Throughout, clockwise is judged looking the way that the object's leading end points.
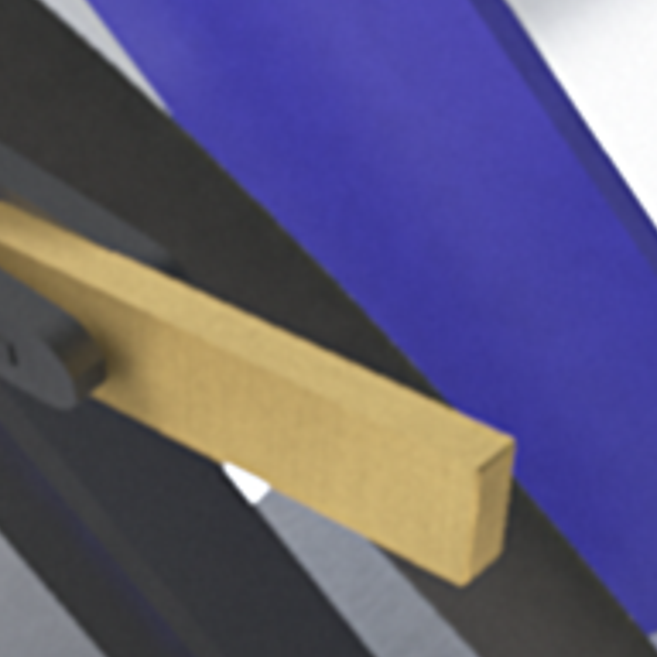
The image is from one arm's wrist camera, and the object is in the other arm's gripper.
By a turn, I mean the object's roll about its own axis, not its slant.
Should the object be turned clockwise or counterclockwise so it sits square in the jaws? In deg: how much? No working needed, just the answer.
clockwise, 14 degrees
